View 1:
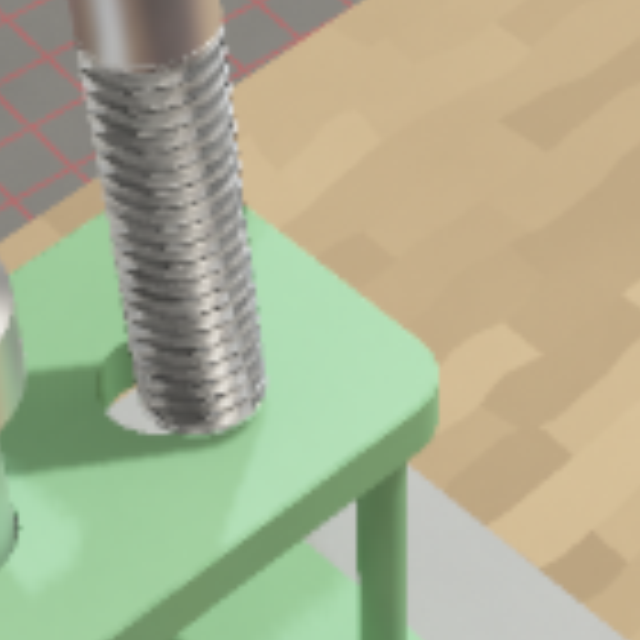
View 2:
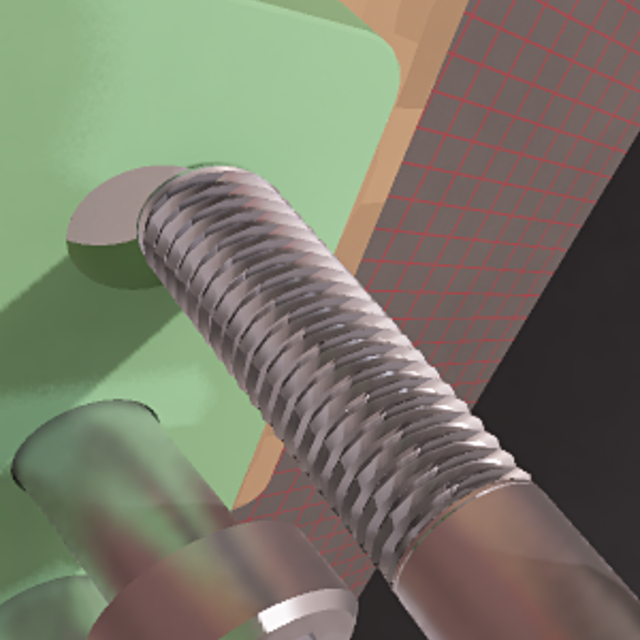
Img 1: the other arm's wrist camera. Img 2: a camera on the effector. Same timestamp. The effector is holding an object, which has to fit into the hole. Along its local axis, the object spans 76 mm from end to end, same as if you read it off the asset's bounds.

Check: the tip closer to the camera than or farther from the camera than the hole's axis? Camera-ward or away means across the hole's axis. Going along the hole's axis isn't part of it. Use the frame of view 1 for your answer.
Closer

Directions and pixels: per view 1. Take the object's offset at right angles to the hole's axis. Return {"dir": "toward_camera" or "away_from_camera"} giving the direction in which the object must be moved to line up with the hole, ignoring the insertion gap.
{"dir": "away_from_camera"}

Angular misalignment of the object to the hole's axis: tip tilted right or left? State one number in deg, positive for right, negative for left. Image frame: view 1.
2

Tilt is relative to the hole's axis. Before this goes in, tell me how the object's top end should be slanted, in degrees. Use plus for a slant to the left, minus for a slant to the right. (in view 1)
-2°

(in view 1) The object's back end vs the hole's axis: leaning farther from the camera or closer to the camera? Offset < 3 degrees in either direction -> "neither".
Farther

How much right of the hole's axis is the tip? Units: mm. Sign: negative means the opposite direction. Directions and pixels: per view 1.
3.5

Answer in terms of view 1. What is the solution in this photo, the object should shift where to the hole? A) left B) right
A

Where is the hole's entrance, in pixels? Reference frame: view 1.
(162, 381)

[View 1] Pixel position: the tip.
(203, 393)

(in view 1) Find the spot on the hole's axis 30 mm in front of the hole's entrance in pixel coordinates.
(132, 130)

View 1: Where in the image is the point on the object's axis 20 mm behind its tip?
(176, 217)

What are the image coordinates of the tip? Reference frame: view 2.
(211, 222)

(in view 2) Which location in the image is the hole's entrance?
(153, 229)

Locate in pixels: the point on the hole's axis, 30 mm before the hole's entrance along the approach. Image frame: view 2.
(372, 475)

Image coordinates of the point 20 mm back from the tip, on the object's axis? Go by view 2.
(330, 369)

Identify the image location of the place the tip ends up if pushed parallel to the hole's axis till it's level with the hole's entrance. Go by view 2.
(207, 217)

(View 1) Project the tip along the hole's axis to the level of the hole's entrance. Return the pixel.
(203, 398)
